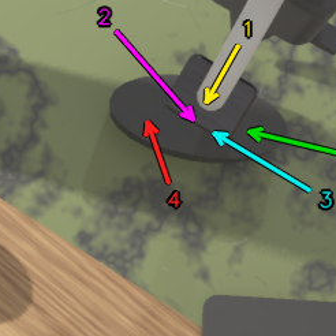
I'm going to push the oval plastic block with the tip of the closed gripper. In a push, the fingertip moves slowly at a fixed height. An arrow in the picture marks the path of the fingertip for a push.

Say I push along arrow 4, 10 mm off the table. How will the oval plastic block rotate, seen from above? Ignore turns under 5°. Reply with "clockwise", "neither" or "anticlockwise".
clockwise
